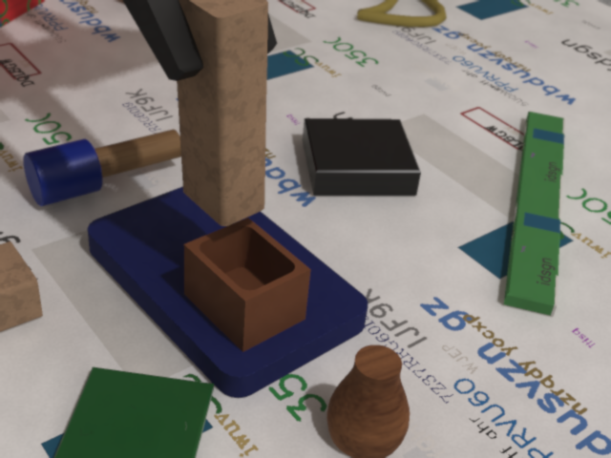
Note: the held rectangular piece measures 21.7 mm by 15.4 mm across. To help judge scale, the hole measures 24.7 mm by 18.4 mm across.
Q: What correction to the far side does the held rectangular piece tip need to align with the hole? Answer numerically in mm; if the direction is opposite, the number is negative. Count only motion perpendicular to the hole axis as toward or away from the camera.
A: -16.7

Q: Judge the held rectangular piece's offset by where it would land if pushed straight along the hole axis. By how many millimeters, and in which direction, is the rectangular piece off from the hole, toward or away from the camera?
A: 16.7 mm away from the camera

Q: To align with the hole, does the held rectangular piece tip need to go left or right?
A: right

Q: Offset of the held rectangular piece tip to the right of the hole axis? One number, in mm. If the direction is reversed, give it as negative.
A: -7.2

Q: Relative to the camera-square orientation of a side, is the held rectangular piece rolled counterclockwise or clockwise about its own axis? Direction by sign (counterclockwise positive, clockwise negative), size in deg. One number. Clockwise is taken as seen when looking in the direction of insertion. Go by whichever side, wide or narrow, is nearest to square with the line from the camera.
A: 34

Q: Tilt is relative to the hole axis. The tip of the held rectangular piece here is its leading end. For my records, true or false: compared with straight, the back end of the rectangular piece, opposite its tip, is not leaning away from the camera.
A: True

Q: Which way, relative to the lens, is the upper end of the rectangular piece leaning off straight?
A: Toward the lens

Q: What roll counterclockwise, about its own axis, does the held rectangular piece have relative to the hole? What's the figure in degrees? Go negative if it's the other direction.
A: -1

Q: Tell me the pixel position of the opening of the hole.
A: (246, 256)

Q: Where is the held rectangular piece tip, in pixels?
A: (223, 198)

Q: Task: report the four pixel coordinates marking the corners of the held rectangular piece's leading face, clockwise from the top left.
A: (180, 189), (224, 171), (267, 207), (223, 228)

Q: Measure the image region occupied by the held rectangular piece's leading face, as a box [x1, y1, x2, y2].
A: [180, 171, 267, 228]

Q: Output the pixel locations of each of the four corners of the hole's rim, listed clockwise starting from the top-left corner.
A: (194, 245), (246, 223), (300, 268), (247, 293)

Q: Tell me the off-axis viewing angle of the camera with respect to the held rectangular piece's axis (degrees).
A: 52°

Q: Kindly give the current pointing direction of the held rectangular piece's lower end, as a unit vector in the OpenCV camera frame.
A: [-0.04, 0.77, 0.64]

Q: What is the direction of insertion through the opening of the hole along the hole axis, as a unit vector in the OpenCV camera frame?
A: [-0.08, 0.79, 0.61]

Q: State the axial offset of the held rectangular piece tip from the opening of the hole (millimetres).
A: 7.6 mm

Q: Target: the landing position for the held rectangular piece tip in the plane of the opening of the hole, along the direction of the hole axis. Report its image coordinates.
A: (223, 219)

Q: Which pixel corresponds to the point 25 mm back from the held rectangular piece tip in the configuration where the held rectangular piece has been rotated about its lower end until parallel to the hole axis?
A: (225, 124)
